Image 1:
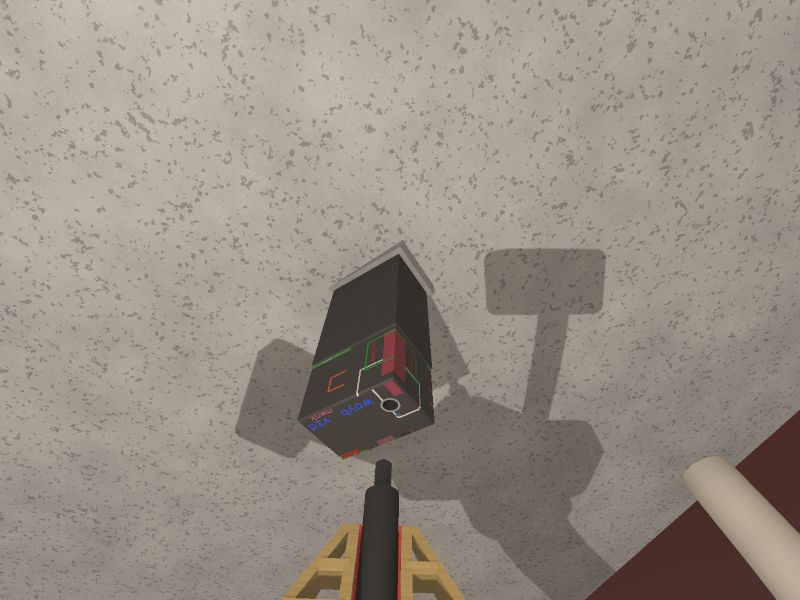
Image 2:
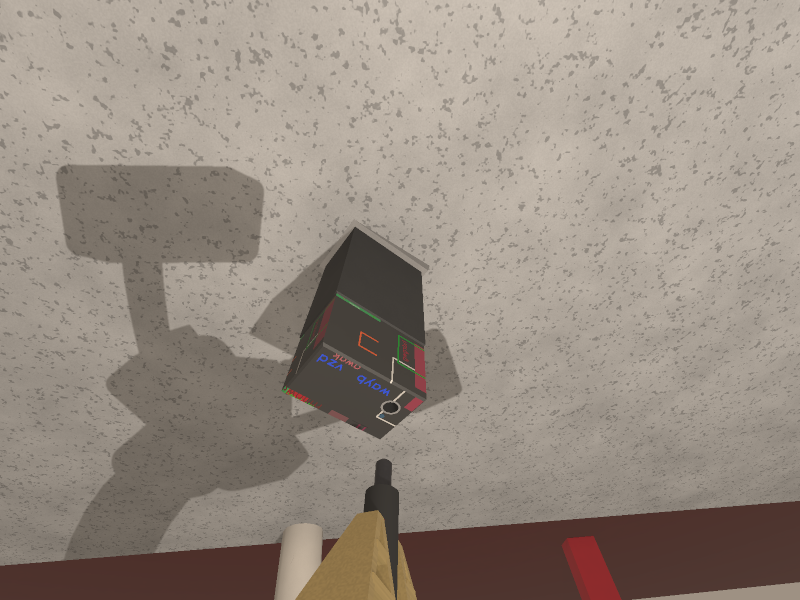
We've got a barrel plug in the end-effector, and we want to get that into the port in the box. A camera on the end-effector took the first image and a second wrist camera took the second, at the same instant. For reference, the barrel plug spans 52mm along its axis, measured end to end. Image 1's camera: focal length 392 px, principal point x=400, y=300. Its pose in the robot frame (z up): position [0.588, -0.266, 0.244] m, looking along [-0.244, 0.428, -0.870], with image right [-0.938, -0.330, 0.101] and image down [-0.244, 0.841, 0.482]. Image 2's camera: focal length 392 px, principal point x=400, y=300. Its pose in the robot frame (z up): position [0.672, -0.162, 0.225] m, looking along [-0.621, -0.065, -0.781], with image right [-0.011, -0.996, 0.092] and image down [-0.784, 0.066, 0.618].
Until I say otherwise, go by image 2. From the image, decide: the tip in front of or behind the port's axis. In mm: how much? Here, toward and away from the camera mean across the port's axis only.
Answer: in front, 0.9 mm
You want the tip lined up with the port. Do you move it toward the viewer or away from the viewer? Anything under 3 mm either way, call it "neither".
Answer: neither
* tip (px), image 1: x=383, y=462
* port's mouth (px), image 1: x=390, y=405
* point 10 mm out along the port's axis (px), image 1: x=389, y=426
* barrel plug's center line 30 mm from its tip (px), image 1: x=378, y=561
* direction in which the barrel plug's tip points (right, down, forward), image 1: [0.01, -0.55, 0.84]
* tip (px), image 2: x=384, y=462
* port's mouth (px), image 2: x=390, y=407
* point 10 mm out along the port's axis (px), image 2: x=389, y=428
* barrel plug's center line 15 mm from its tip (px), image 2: x=381, y=506
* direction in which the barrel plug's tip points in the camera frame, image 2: [0.02, -0.56, 0.83]
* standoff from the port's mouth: 24.3 mm
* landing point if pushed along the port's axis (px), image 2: x=387, y=405
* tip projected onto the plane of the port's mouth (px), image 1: x=387, y=406
